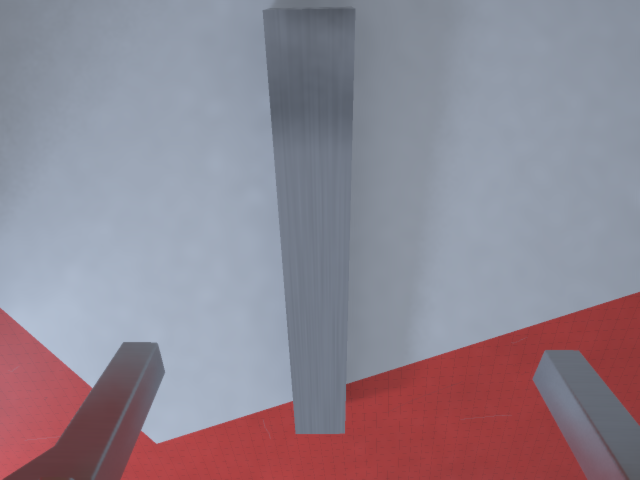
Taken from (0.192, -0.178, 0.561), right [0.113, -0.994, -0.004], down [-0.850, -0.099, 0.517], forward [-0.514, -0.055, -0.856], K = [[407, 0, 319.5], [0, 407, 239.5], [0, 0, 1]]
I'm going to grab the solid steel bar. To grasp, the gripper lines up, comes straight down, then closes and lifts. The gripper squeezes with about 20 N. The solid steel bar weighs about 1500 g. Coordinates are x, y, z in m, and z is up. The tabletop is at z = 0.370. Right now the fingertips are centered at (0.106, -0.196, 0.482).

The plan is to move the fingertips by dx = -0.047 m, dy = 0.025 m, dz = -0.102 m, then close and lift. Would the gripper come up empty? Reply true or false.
false

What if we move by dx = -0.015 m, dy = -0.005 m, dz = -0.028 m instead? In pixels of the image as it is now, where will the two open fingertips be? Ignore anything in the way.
(205, 329) and (498, 335)

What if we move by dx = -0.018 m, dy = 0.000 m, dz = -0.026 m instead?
(191, 336) and (485, 342)
